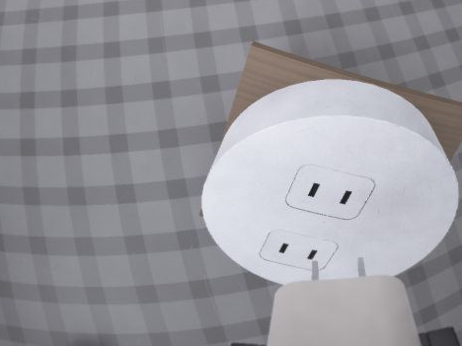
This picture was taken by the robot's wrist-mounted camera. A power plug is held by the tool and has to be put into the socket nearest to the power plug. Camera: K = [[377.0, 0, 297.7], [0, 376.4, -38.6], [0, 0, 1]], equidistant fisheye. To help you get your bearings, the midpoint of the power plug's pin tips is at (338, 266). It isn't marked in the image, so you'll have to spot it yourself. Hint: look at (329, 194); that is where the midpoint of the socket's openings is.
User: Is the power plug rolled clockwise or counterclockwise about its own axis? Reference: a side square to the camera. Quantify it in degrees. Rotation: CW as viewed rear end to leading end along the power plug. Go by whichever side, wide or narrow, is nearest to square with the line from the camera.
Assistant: 0°
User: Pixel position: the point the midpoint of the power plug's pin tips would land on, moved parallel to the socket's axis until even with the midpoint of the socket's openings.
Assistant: (334, 184)
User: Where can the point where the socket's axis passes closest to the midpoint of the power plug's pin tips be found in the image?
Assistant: (331, 275)
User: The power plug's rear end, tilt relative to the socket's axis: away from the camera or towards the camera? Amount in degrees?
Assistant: 10° towards
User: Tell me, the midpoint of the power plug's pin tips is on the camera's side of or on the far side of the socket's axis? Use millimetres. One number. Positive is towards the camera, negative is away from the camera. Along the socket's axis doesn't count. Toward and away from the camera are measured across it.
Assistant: +4.9
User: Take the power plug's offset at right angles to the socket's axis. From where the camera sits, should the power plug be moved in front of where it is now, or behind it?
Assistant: behind
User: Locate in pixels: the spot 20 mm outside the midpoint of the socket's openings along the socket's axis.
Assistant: (330, 231)
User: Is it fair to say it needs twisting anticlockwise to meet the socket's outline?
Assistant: No
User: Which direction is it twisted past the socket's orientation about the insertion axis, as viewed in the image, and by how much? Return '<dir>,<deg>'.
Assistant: counterclockwise,24
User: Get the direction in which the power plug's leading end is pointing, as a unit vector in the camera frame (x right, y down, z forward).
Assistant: [0.05, 0.07, 1.00]
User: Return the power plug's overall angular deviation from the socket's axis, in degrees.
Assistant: 10
